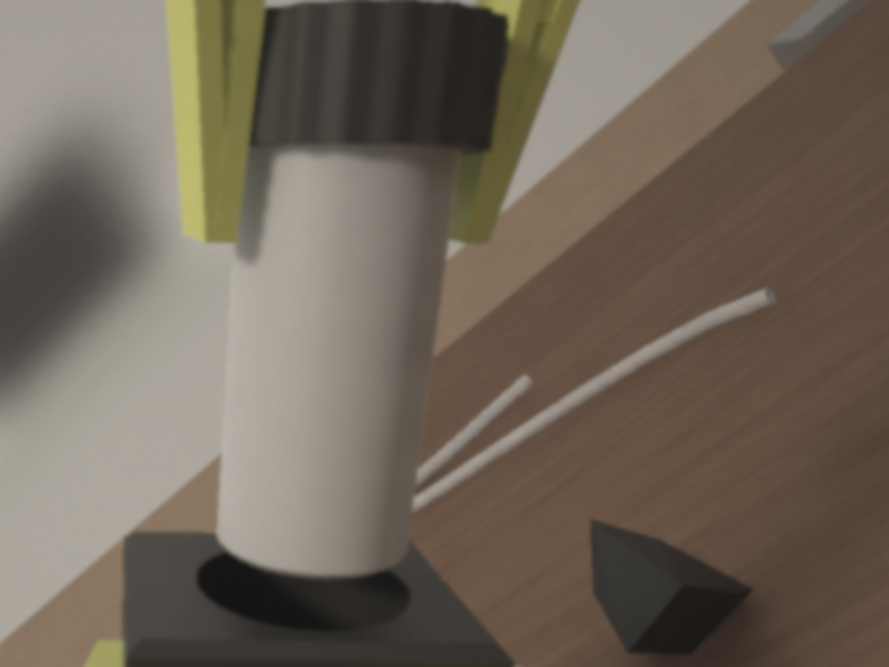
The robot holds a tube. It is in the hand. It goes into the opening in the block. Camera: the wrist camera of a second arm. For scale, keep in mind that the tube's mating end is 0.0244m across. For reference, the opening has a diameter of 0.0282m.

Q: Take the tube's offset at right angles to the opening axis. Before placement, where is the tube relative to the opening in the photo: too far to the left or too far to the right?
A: It's too far to the right.
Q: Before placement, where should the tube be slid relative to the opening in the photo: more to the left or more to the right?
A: It should be slid more to the left.
